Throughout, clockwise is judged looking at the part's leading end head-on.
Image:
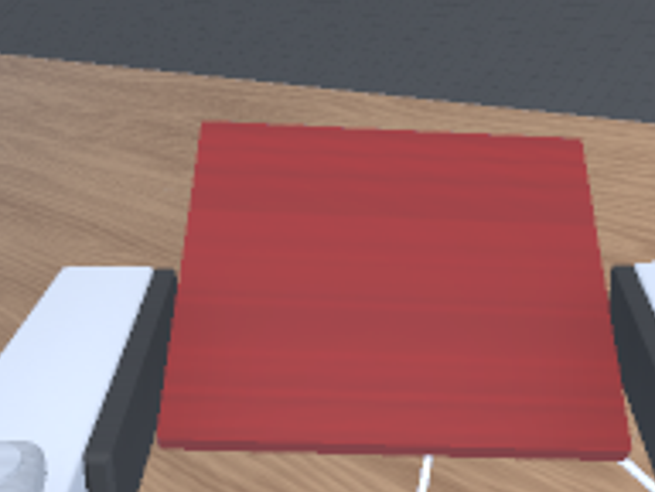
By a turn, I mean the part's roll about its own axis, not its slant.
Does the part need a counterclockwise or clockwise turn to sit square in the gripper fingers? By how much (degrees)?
4.2° clockwise
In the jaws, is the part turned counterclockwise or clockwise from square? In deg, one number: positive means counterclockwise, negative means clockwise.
+4.2
